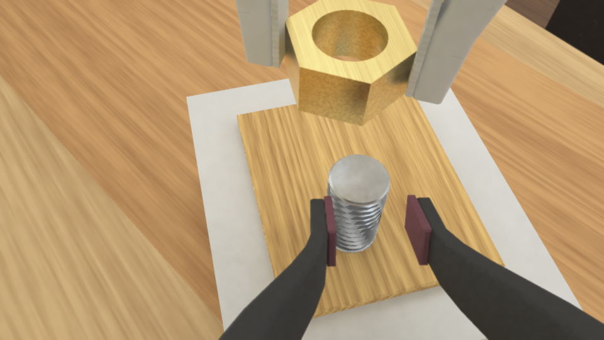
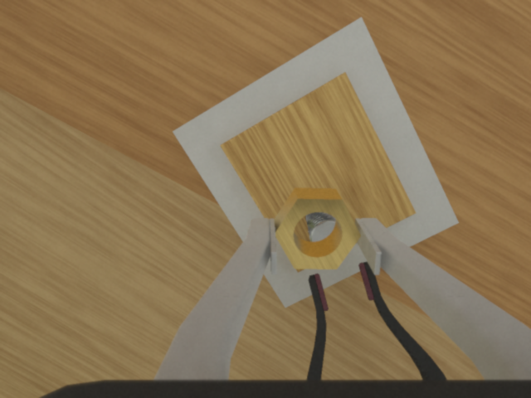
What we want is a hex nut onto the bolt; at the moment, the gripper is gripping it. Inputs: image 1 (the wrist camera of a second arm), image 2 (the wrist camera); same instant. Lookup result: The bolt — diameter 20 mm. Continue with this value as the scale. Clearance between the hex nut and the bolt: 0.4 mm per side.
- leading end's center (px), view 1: x=343, y=79
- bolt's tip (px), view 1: x=359, y=177
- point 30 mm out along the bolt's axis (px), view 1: x=371, y=114
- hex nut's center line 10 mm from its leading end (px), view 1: x=347, y=54
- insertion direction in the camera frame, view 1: [0.00, 0.57, 0.82]
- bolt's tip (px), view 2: x=329, y=238
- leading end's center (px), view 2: x=313, y=221
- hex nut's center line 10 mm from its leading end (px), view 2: x=315, y=229
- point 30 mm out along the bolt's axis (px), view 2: x=337, y=263
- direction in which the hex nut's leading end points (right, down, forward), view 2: [0.00, -0.30, 0.95]
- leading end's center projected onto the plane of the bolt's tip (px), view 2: x=309, y=206
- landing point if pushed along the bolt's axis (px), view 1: x=338, y=127

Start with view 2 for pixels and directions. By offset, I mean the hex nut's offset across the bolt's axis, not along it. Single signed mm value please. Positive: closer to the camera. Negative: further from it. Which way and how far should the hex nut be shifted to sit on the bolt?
-20.4

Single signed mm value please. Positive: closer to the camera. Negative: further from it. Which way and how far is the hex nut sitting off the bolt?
20.4

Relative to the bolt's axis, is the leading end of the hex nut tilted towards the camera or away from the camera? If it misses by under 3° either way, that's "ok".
ok
